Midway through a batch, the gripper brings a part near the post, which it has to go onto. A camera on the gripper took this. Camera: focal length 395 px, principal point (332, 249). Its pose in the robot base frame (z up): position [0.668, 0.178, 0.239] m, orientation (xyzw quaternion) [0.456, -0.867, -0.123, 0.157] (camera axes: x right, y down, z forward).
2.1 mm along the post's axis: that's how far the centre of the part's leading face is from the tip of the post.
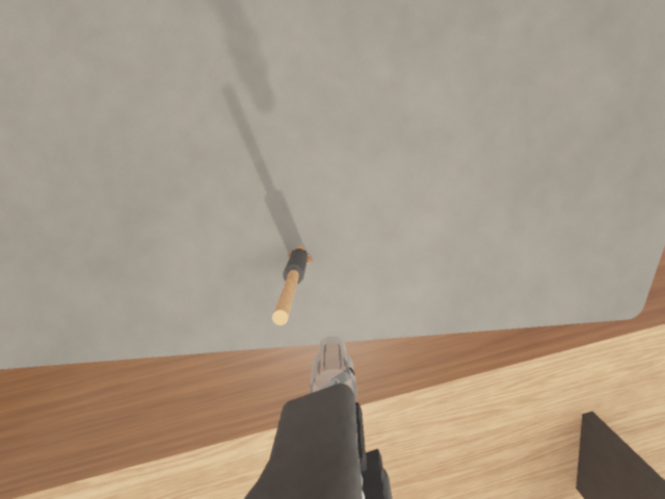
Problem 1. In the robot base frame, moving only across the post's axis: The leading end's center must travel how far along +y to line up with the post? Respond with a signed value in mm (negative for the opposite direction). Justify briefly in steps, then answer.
Move right ≈ -19.5 mm, along [-0.63, -0.76, 0.16]
Move farther from the camera ≈ -8.9 mm, along [-0.74, 0.65, 0.19]
y: -19.5 × -0.76 + -8.9 × 0.65 = 9.0 mm
Answer: 9.0

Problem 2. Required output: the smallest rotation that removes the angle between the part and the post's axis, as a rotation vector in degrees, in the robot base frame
[0, -1, 0]

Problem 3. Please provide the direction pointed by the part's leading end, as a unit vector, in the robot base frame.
[-0.27, 0.00, -0.96]

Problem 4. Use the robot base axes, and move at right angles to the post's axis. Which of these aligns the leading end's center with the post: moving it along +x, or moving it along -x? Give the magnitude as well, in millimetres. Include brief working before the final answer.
Move right ≈ -19.5 mm, along [-0.63, -0.76, 0.16]
Move farther from the camera ≈ -8.9 mm, along [-0.74, 0.65, 0.19]
x: -19.5 × -0.63 + -8.9 × -0.74 = 18.9 mm
Answer: 18.9 mm +x

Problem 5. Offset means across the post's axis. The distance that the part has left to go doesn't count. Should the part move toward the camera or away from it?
toward

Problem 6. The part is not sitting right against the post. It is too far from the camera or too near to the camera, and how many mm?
Too far from the camera, by 8.9 mm.

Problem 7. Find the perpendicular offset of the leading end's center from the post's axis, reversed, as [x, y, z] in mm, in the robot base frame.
[18.8, 9.1, -4.7]
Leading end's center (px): (332, 348)
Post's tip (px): (280, 317)
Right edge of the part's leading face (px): (345, 350)
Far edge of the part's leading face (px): (330, 361)
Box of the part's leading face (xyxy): [318, 335, 345, 361]
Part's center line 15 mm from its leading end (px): (332, 367)
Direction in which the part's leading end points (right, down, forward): [-0.01, -0.15, 0.99]
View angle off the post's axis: 20 degrees
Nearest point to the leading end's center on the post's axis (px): (279, 319)
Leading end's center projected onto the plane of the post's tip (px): (331, 346)
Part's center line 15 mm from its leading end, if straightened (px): (333, 368)
